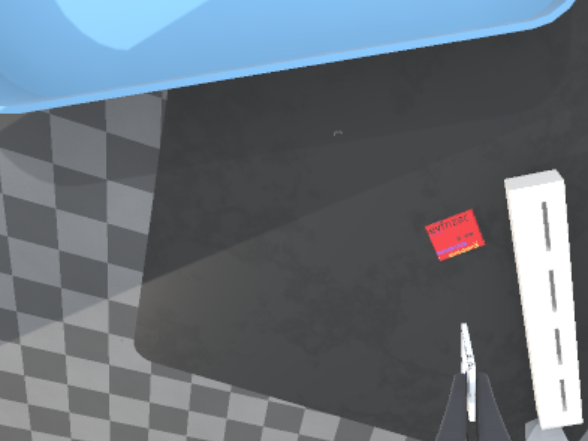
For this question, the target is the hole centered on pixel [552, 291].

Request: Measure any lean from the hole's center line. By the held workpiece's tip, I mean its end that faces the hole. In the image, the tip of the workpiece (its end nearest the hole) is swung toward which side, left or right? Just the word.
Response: left
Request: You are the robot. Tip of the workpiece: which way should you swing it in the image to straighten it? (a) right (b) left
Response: a
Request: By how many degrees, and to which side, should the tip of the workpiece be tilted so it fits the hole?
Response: 3° to the right
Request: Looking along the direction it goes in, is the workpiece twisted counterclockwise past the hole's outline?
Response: No.
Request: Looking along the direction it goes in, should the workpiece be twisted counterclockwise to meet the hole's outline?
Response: Yes.
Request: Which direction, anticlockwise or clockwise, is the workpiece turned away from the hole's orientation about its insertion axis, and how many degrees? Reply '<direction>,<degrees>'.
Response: clockwise,10
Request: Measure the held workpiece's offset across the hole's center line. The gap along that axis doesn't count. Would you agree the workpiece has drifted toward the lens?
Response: Yes
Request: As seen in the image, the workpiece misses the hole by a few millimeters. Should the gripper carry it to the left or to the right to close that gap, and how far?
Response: To the right, 45.1 mm
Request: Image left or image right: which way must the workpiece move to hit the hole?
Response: Image right
